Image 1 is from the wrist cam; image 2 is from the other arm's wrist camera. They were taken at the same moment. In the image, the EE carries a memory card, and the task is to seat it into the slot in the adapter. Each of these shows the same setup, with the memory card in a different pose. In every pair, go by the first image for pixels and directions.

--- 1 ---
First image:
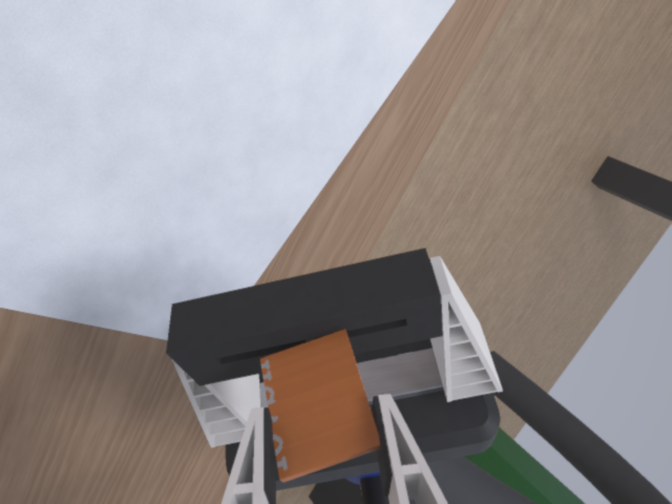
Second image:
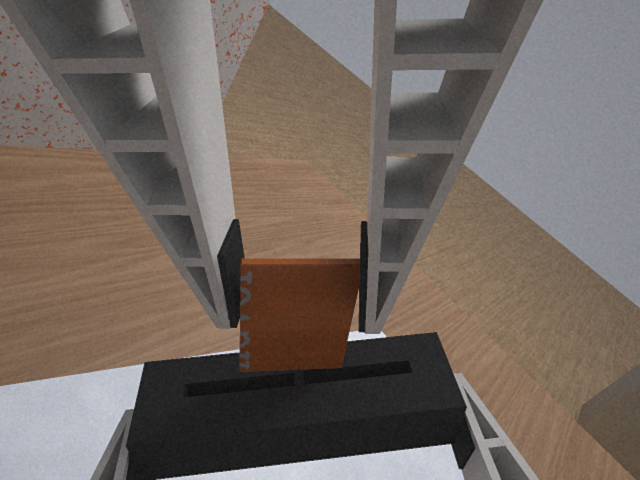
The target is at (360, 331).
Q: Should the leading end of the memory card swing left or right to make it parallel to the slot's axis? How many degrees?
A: right, 7°
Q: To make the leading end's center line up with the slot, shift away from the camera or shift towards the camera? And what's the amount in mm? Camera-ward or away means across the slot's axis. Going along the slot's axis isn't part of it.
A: 0.0 mm
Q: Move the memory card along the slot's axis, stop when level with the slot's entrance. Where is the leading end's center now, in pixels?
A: (303, 339)

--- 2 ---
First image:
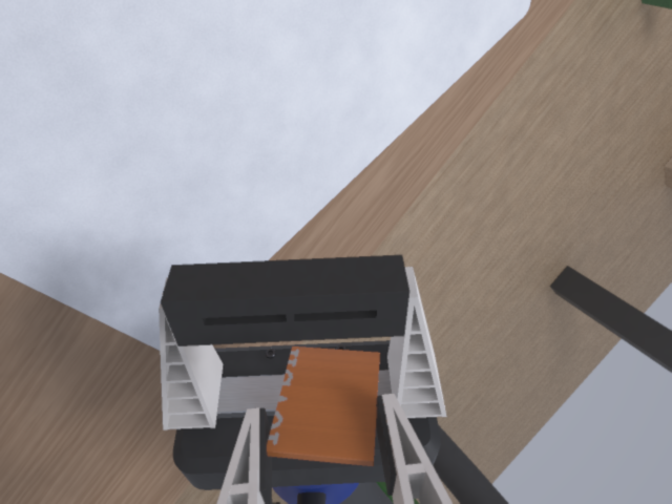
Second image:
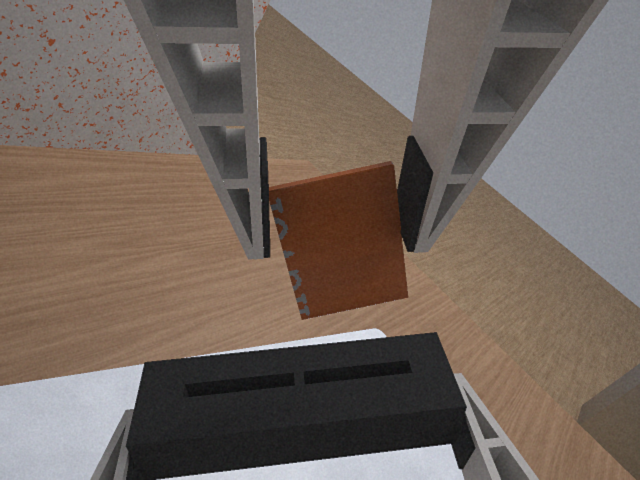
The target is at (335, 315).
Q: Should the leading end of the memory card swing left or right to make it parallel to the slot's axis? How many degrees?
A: left, 9°
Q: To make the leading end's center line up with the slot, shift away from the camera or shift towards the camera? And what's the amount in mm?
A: away, 5.2 mm
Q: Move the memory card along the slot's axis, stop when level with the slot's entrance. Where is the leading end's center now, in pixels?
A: (333, 304)
